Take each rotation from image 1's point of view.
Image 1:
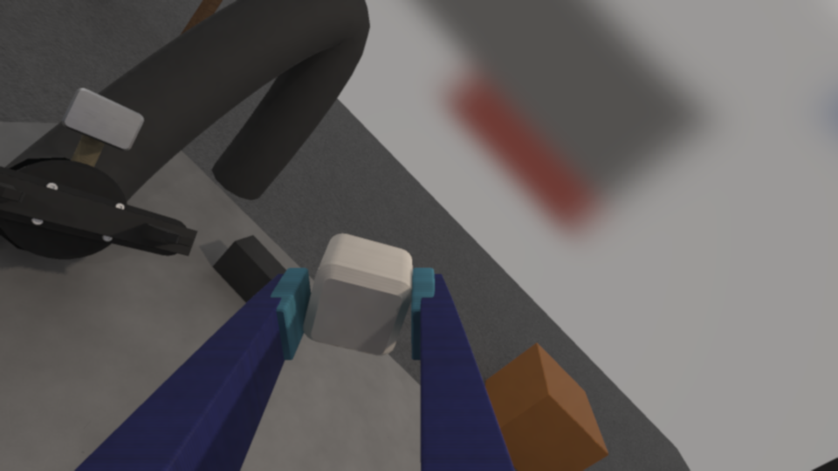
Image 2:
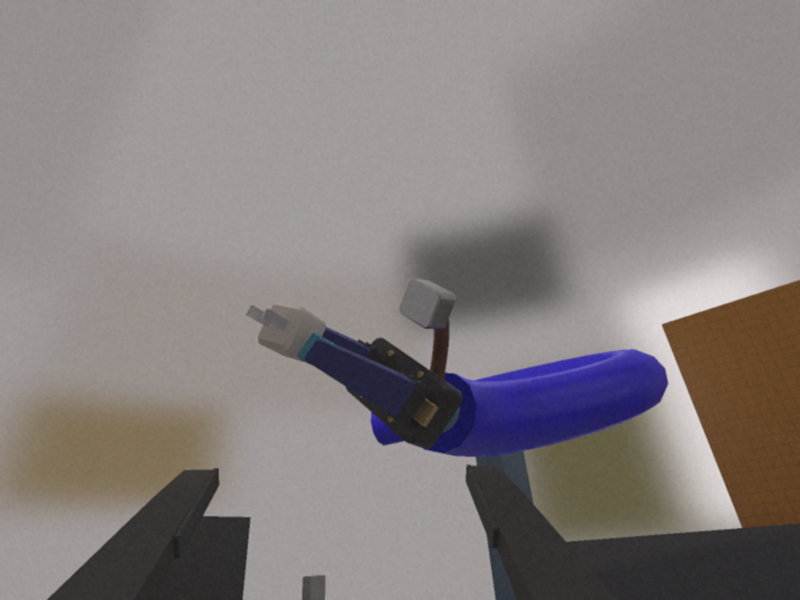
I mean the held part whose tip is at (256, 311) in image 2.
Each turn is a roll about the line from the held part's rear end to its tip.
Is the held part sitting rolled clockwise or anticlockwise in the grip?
Clockwise

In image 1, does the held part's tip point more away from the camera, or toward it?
Away
